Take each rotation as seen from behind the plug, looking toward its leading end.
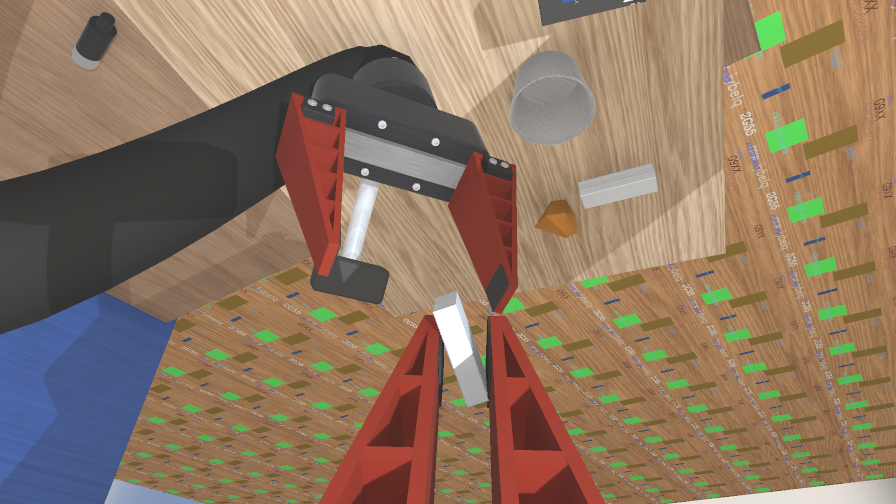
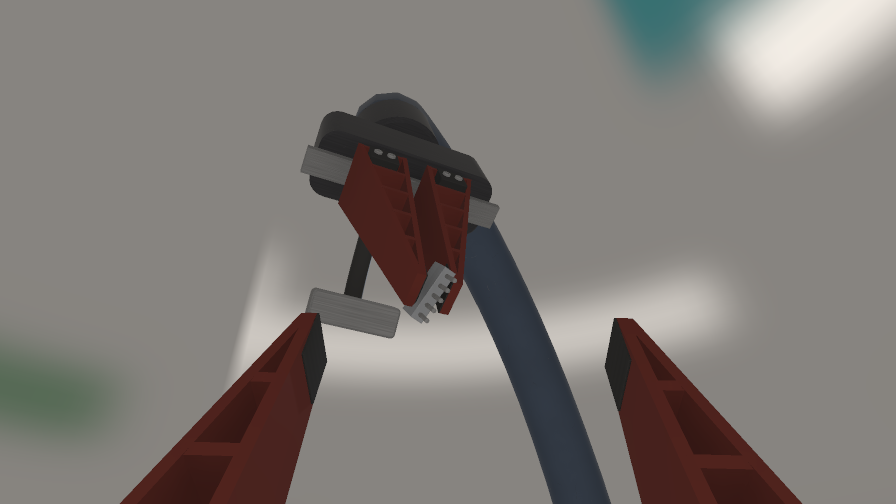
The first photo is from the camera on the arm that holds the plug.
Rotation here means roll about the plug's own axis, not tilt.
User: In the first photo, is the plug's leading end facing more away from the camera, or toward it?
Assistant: Away
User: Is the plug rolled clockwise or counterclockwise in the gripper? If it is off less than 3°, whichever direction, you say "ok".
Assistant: Counterclockwise
